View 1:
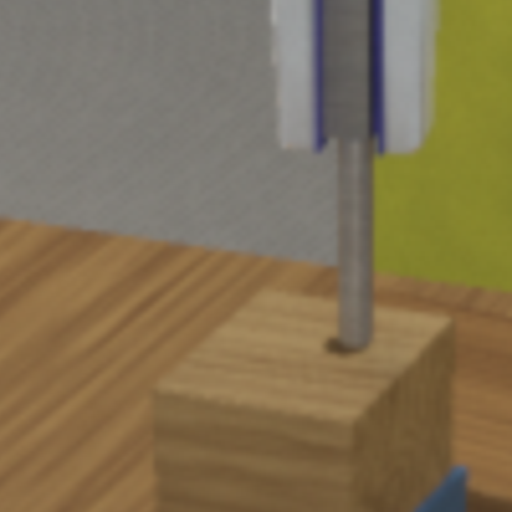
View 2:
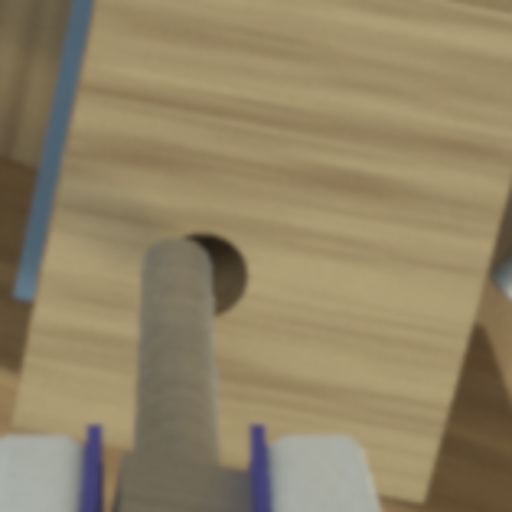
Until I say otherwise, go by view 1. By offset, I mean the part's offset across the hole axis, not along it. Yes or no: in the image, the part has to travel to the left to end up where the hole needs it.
Yes

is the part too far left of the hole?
no

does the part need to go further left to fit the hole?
yes

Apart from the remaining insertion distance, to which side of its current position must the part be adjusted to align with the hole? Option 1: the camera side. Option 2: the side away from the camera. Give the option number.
2

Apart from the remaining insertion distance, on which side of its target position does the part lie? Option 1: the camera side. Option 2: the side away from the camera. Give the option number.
1
